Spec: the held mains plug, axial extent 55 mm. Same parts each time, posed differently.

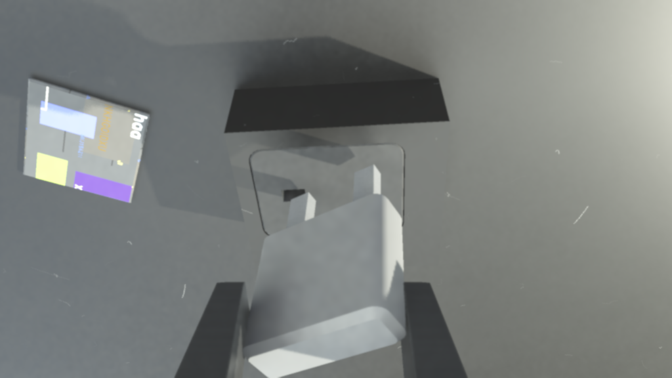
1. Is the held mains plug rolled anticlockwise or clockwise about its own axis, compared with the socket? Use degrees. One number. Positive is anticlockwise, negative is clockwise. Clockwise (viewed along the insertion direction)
28
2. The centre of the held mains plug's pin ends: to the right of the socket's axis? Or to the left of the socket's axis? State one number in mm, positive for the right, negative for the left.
1
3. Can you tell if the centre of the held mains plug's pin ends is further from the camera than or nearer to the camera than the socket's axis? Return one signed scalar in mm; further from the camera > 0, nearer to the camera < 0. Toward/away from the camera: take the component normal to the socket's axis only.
-6
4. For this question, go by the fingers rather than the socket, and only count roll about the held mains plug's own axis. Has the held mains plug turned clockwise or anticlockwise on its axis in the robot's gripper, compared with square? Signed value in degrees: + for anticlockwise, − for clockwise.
31
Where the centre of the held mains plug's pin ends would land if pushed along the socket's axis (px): [334, 178]

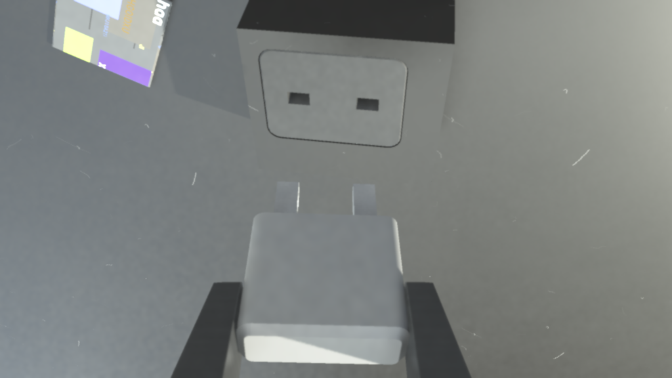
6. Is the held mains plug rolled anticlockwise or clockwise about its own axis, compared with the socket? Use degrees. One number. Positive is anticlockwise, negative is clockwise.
-2
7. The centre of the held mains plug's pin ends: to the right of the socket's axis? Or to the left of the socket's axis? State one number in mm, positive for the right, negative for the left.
3
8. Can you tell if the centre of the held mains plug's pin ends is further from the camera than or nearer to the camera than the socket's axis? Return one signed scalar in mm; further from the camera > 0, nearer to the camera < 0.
7
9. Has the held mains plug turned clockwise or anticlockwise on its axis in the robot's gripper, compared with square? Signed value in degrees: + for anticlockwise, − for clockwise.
-2
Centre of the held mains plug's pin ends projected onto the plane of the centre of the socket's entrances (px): [339, 120]

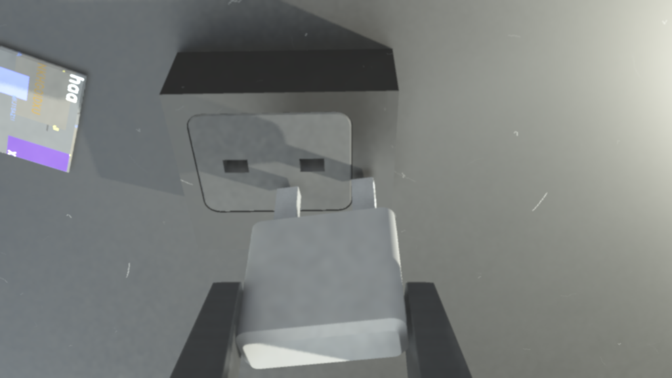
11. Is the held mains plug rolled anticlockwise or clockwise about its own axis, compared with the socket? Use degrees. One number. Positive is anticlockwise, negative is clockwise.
8
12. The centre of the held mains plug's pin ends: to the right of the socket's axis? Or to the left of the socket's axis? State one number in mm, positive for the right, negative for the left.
15
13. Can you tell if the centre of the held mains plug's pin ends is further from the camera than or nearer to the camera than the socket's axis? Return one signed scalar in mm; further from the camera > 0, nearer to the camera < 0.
5
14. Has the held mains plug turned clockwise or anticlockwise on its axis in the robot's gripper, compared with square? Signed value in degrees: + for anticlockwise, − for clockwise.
9
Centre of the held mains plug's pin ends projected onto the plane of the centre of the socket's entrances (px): [325, 183]

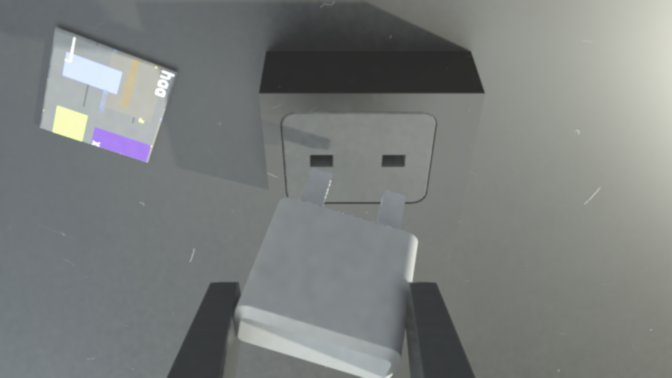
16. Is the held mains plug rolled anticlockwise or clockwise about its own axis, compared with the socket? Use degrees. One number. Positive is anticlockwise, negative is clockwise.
-12
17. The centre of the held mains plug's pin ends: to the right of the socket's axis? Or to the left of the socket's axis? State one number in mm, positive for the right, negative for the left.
0
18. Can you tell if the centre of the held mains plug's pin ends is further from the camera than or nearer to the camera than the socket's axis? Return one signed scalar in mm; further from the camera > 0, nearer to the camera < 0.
0
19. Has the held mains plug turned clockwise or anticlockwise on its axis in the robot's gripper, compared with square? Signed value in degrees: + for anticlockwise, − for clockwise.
-12
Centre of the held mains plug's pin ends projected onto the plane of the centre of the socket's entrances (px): [356, 160]

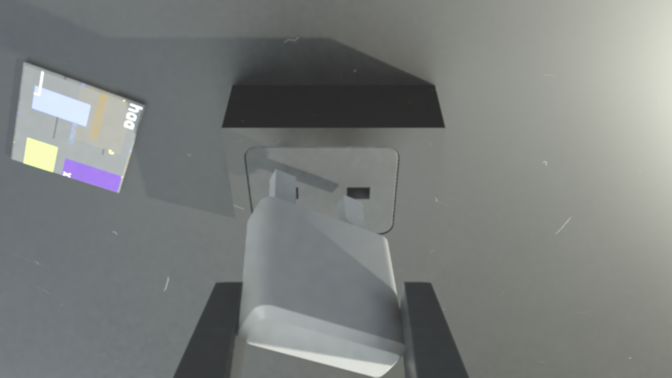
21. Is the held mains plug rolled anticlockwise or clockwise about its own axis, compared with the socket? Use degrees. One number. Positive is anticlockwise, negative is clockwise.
-29
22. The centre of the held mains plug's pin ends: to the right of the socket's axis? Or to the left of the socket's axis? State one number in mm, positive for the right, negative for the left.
-2
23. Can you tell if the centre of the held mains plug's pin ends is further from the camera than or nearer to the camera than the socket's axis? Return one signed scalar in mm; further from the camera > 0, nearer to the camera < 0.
-6
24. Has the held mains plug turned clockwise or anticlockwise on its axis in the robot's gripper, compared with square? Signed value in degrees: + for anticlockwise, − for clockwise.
-29
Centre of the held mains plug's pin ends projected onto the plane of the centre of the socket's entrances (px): [317, 179]

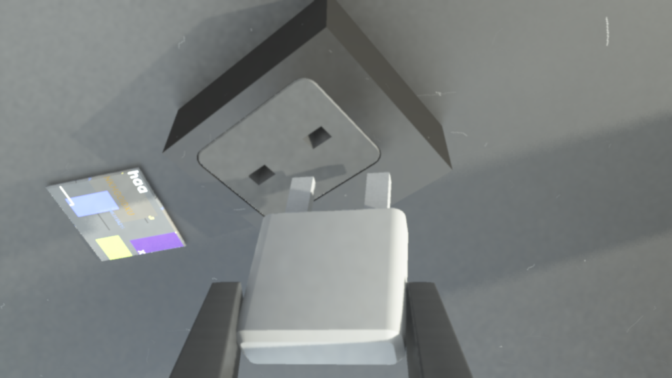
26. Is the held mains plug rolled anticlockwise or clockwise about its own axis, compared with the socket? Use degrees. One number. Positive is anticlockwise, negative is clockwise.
-29
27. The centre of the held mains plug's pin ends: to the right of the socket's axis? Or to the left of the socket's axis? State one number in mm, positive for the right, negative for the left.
16
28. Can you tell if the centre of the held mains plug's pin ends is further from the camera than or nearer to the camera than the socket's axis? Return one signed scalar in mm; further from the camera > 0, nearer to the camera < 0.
2
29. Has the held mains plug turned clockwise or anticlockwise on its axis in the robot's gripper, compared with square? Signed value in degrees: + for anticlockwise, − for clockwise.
10
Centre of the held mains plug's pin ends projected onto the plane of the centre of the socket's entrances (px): [341, 164]
